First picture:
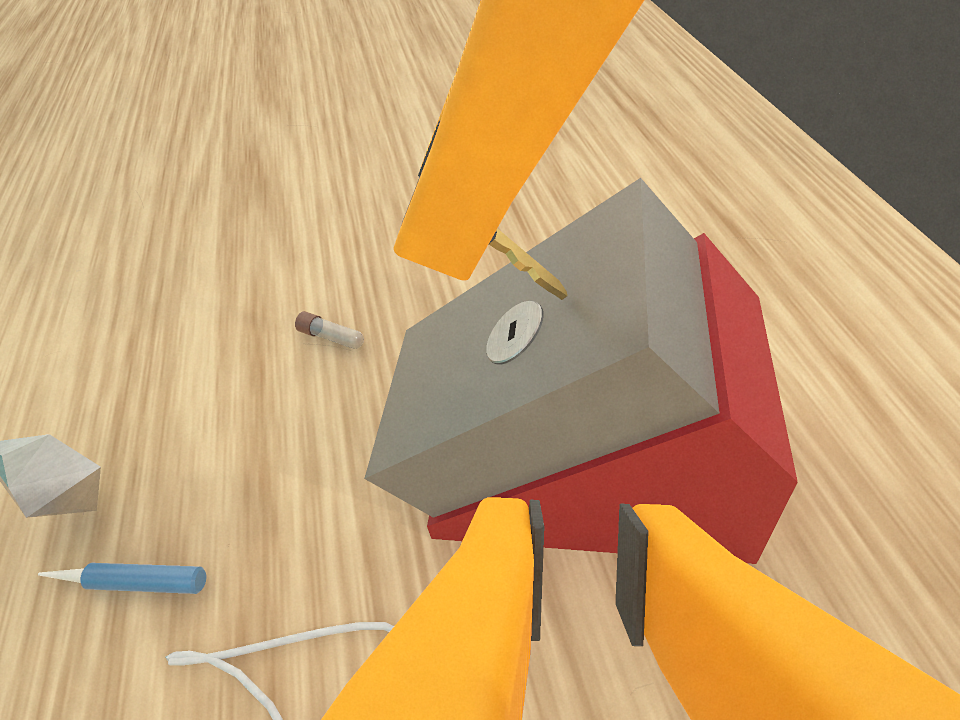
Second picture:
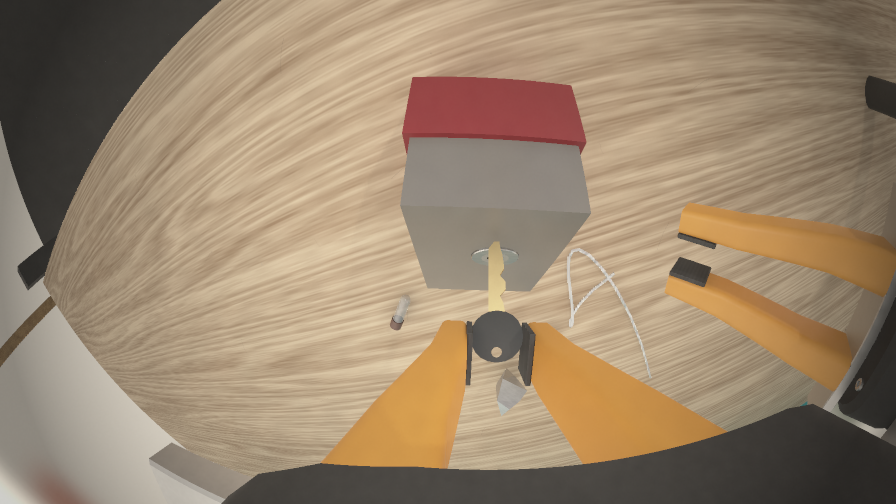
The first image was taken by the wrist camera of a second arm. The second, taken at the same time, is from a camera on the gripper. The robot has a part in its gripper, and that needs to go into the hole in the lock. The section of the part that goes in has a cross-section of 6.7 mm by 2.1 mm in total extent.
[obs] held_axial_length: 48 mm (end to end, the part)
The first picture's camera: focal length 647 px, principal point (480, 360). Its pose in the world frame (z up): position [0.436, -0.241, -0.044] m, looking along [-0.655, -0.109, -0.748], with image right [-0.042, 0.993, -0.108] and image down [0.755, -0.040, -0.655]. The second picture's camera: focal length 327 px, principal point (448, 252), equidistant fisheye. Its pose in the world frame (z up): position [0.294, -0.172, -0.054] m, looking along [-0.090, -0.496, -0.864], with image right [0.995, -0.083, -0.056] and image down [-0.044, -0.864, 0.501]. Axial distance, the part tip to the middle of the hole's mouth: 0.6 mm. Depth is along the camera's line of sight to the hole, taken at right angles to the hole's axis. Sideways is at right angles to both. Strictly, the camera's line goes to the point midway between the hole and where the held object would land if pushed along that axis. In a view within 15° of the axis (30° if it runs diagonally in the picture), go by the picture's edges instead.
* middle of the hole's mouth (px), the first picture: (512, 330)
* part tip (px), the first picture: (564, 295)
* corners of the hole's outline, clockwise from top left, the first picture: (510, 323), (516, 319), (514, 337), (507, 341)
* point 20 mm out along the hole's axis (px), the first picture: (464, 291)
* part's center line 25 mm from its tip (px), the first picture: (501, 243)
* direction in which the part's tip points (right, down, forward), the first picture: [0.73, 0.51, 0.46]
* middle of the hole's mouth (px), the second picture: (495, 258)
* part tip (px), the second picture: (496, 242)
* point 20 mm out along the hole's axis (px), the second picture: (494, 300)
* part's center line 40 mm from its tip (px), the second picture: (496, 341)
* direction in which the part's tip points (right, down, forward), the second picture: [0.04, -0.94, 0.33]
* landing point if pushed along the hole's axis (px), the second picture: (496, 240)
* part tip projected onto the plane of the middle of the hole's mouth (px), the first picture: (565, 297)
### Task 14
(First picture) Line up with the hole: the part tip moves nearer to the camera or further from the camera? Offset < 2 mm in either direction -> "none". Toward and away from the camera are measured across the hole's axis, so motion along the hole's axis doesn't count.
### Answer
further
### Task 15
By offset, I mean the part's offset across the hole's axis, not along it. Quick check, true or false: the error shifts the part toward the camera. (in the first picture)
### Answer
True
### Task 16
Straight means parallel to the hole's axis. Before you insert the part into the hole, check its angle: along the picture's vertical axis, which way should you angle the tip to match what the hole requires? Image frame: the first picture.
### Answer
Down
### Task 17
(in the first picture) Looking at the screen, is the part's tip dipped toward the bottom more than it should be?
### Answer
No
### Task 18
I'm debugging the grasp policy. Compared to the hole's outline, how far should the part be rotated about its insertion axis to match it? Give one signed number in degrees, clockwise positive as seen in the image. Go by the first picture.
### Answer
8°
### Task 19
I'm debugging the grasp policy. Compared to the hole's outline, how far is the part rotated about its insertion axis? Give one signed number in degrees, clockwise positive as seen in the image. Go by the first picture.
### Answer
-8°
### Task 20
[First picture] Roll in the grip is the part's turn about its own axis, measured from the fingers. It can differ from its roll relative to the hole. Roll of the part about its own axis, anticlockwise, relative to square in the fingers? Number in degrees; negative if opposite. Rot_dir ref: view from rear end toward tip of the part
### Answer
+8
